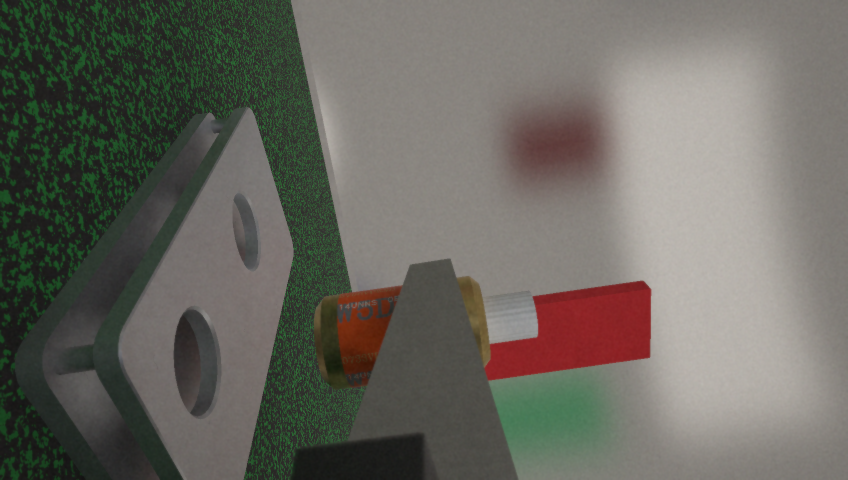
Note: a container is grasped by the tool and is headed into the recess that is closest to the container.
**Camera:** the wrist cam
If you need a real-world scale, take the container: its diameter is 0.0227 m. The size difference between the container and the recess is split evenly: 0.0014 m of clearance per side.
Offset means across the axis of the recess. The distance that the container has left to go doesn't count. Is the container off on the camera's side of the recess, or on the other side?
the other side

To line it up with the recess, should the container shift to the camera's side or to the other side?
the camera's side
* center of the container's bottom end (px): (323, 343)
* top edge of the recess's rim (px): (195, 308)
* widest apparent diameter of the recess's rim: 107 px
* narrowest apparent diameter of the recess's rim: 44 px
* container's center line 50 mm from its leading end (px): (526, 314)
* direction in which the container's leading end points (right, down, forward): [-0.99, 0.14, 0.01]
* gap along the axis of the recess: 30.2 mm
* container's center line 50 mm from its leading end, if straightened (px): (526, 314)
